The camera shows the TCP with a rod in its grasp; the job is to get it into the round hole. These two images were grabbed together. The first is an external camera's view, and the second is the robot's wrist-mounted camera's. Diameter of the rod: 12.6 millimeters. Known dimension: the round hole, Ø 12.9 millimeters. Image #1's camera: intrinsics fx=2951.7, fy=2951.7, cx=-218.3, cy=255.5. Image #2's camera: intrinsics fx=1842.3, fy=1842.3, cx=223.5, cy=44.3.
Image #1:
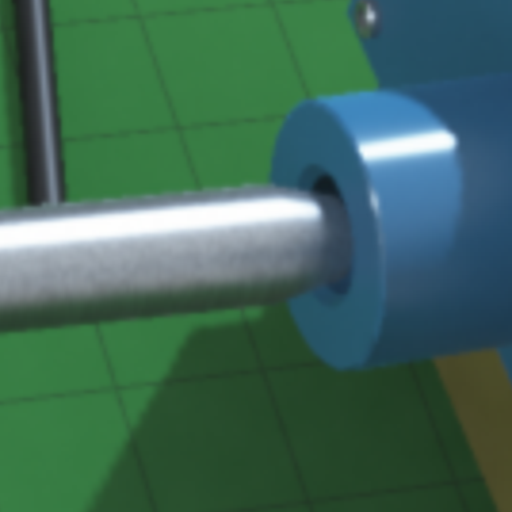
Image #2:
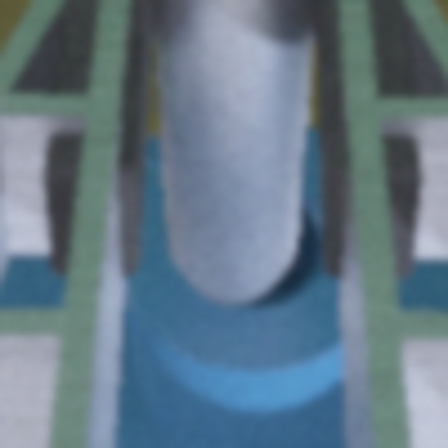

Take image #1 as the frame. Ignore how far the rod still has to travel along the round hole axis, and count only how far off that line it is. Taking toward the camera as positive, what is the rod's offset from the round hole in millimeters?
4.1 mm
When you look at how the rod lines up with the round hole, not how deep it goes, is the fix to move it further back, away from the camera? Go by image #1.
Yes
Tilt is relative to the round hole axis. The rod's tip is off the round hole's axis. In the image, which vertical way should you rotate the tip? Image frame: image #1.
Up
